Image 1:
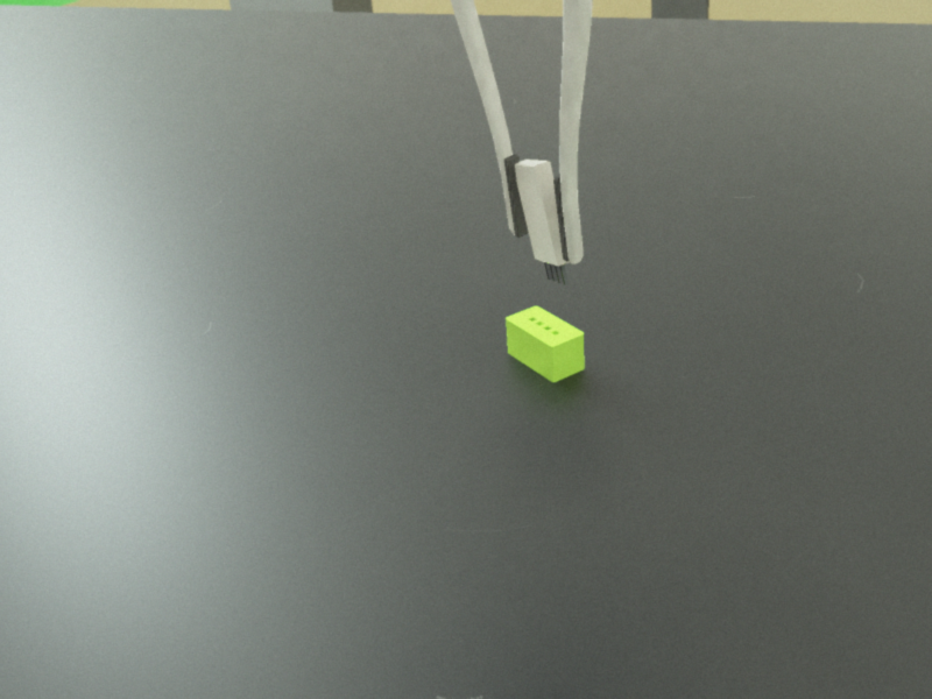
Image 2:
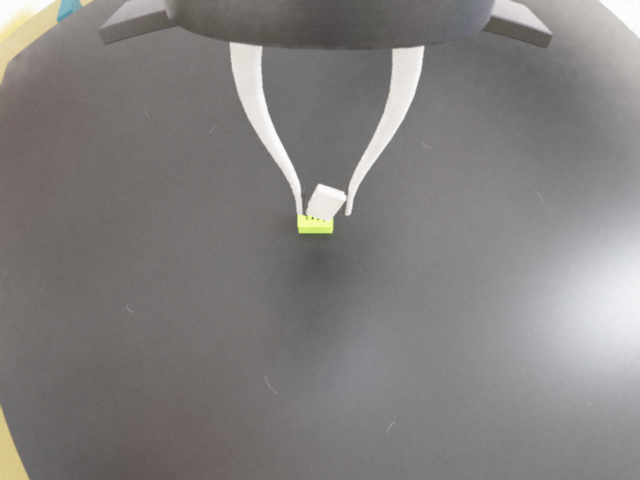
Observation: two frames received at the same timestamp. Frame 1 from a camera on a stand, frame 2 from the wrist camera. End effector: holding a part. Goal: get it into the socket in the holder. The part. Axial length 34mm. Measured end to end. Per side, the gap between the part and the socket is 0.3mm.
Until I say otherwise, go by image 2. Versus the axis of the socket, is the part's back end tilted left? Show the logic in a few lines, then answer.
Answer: Tip at [314, 219]
30 mm back along its center line: [329, 195]
If it were straight, that would be at [314, 195]
The difference has a component of 16.0 px right
At about 1.97 px/mm, that's 16.0 / 1.97 = 8.1 mm
Its back end leans asin(8.1 / 30) = 16° that way, so its tip points left
So: No

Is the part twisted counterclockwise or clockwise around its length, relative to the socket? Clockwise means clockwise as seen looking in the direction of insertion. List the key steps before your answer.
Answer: Across its tip, its midline runs from [305, 216] to [324, 221]
Matched to the socket, that would run from [305, 218] to [324, 220]
So it's rolled about 12° clockwise
So: Clockwise

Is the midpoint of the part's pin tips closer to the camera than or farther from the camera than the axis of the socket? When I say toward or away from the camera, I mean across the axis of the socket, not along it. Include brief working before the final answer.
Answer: Image 2: tip at [314, 219], socket at [315, 218]
Image 1: tip at [558, 281], socket at [544, 325]
Let g be the gap along the axis, d the offset away from image 2's camera, and s the offset to the right in image 2
s ≈ -0.3 mm
In image 2 it looks -0.4 mm out along the axis: 0.39 g + 0.92 d = -0.4
In image 1 it looks 12.0 mm out along the axis: 0.88 g - 0.3 d + 0.38 s = 12.0
Solving: g = 11.9 mm, d = -5.5 mm
So: Closer

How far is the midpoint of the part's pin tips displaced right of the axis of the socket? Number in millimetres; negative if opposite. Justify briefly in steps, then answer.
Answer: Tip at [314, 219], socket at [315, 218]
Gap along the axis ≈ 11.9 mm
Pushed straight in, it lands at [315, 226]
Its miss has a component of 0.4 px left
Scale that way ≈ 1.59 px/mm
Offset = 0.4 / 1.59 = 0.3 mm
So: -0.3

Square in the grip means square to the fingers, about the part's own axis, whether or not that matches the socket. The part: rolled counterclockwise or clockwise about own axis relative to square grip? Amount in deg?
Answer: Clockwise, 11°
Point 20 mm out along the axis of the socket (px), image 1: [541, 261]
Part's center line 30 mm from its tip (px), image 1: [533, 176]
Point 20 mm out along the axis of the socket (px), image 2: [314, 204]
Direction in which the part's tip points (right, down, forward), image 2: [-0.27, 0.34, 0.90]
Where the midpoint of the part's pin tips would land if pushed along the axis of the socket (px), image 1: [559, 319]

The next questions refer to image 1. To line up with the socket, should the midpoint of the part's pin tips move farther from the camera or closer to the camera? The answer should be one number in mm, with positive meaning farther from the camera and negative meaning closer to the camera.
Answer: -3.3

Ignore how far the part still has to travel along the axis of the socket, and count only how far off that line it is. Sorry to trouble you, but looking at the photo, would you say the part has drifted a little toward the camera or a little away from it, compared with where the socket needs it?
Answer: away
